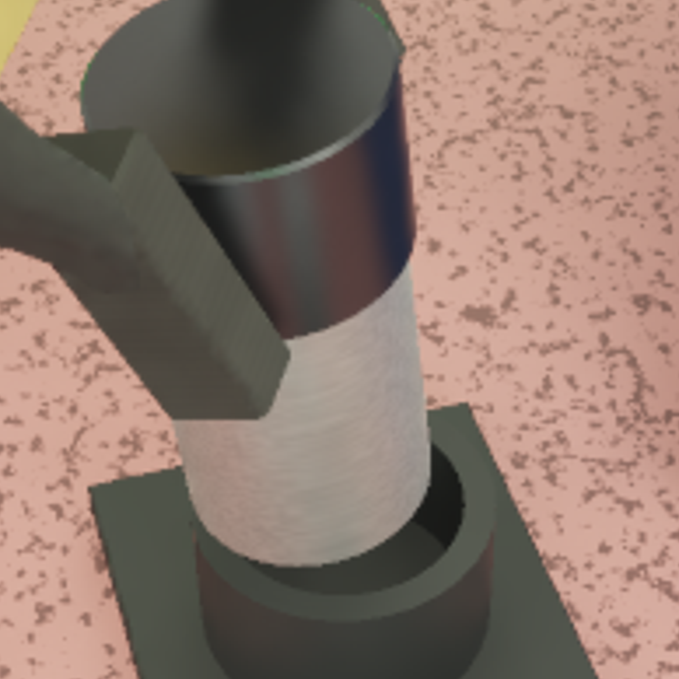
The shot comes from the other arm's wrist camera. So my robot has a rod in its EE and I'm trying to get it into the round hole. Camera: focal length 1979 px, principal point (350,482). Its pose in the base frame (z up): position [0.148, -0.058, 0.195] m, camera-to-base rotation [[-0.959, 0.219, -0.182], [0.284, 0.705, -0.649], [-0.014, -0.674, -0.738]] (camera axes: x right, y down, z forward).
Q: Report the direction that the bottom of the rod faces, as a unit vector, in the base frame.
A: [-0.09, -0.01, -1.00]

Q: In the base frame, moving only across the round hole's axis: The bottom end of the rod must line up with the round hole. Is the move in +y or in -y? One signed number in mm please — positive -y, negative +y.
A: 0.4

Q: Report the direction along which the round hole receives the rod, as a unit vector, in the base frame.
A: [0.00, 0.00, -1.00]

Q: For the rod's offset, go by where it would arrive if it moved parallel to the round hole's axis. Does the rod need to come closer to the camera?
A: No.

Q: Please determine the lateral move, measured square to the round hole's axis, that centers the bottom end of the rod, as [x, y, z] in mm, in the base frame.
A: [-3.9, -0.4, 0.0]

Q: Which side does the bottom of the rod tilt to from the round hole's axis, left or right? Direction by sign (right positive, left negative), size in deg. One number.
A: 5.1

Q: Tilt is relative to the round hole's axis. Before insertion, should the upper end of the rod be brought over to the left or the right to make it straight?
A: right

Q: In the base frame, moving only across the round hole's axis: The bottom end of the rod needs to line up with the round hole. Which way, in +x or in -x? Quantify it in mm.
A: -x, 3.9 mm

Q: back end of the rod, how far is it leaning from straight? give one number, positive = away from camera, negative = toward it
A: -1.9°

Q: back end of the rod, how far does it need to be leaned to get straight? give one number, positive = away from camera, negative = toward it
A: +1.9°

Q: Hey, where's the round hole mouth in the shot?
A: (343,501)

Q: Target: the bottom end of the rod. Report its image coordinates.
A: (309,469)

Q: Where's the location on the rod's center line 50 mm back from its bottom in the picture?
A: (246,119)

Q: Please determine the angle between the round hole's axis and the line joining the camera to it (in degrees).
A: 41.9°

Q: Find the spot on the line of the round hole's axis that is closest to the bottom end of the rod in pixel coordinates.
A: (342,459)

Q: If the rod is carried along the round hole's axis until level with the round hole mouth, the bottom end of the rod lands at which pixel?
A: (311,511)

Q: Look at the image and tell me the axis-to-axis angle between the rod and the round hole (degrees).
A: 5.4°
